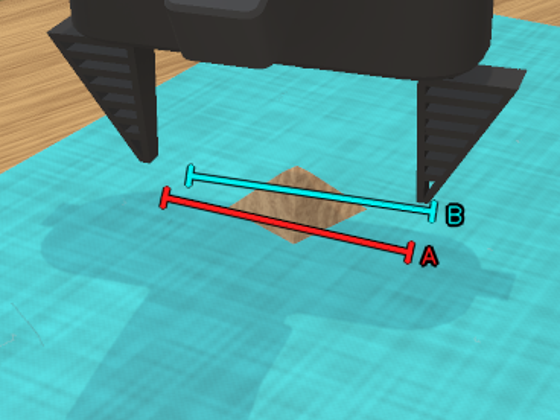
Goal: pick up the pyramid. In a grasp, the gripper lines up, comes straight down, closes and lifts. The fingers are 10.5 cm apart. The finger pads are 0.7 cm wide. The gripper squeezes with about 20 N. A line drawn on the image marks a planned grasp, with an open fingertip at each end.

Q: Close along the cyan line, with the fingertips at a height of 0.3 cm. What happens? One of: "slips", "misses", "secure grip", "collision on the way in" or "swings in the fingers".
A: slips
